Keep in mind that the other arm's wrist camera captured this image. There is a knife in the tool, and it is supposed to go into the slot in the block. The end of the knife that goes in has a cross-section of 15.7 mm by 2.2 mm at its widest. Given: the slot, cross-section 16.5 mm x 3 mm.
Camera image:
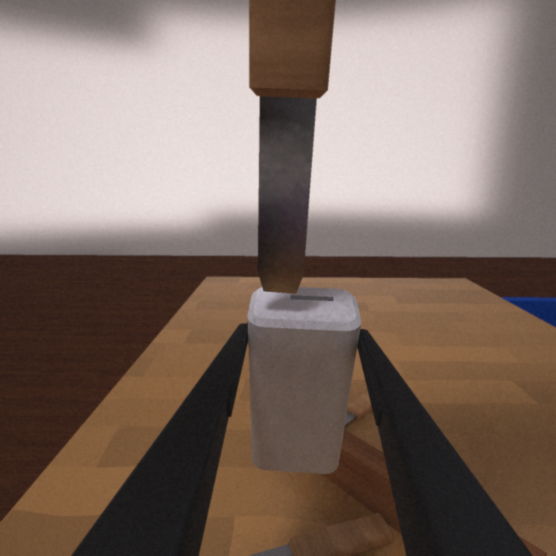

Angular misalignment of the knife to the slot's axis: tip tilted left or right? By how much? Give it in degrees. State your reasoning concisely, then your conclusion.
Tip at (279, 291)
50 mm back along its center line: (286, 141)
If it were straight, that would be at (283, 142)
The difference has a component of 2.6 px right
At about 3.49 px/mm, that's 2.6 / 3.49 = 0.7 mm
Its back end leans asin(0.7 / 50) = 1° that way, so its tip points left
Answer: Left, 1 degree
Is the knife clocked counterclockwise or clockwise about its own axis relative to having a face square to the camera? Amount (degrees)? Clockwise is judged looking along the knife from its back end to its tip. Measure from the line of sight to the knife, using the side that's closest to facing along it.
Clockwise, 3 degrees
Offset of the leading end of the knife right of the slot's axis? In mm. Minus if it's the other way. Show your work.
Tip at (279, 291), slot at (312, 298)
Gap along the axis ≈ 8.5 mm
Pushed straight in, it lands at (279, 311)
Its miss has a component of 31.8 px left
Scale that way ≈ 2.68 px/mm
Offset = 31.8 / 2.68 = 11.9 mm
Answer: -11.9
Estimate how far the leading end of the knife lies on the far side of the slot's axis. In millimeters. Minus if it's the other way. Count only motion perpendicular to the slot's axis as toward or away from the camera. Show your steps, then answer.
Tip at (279, 291), slot at (312, 298)
Gap along the axis ≈ 8.5 mm
Pushed straight in, it lands at (279, 311)
Its miss has a component of 15.5 px closer to the camera
Scale that way ≈ 1.51 px/mm
Offset = 15.5 / 1.51 = 10.3 mm
Answer: -10.3
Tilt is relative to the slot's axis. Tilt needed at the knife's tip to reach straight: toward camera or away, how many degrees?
Away, 3°
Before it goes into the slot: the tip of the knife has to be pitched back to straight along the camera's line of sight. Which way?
Away from the lens
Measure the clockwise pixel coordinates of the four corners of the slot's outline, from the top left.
(290, 295), (333, 296), (333, 301), (290, 299)
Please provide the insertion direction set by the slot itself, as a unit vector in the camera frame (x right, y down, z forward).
[-0.02, 0.86, 0.50]
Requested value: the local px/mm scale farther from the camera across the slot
1.4
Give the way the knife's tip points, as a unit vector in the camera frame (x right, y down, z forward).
[-0.03, 0.89, 0.46]
